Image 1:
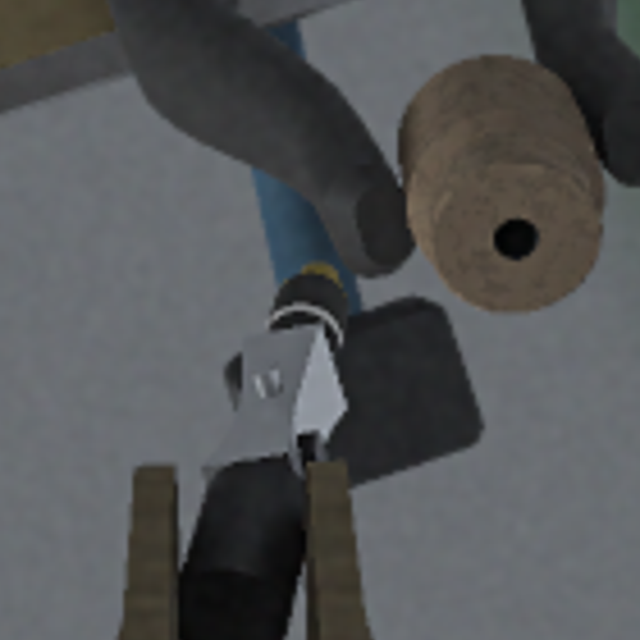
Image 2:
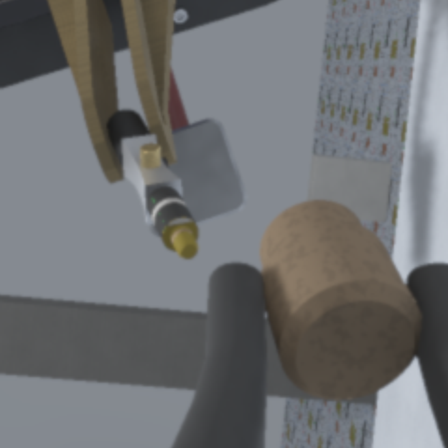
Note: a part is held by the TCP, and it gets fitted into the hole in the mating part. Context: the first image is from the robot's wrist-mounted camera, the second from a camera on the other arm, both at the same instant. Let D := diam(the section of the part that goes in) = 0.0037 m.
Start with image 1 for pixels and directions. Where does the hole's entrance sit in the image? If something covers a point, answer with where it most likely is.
(516, 239)
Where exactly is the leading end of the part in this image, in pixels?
(320, 276)
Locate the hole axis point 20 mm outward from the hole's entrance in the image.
(542, 339)
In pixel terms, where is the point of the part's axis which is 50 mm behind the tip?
(235, 596)
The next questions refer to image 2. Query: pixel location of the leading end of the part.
(189, 252)
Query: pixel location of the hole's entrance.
(312, 244)
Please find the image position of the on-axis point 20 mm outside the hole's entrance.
(285, 179)
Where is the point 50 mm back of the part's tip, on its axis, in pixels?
(127, 132)
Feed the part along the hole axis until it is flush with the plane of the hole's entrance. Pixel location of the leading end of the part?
(198, 296)
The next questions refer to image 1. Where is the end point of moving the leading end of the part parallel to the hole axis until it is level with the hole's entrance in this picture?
(314, 218)
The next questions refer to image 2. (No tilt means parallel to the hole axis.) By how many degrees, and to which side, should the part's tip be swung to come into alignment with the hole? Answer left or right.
9 degrees, left
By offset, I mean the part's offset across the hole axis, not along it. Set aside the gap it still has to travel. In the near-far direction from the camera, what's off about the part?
It's too far from the camera.
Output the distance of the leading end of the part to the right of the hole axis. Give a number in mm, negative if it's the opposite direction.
-19
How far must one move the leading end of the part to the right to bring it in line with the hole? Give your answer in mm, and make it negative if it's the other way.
19
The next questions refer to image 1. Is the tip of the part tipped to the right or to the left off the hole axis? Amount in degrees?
right, 9 degrees
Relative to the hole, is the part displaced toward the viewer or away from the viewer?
Toward the viewer
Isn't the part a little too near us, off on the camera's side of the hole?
Yes
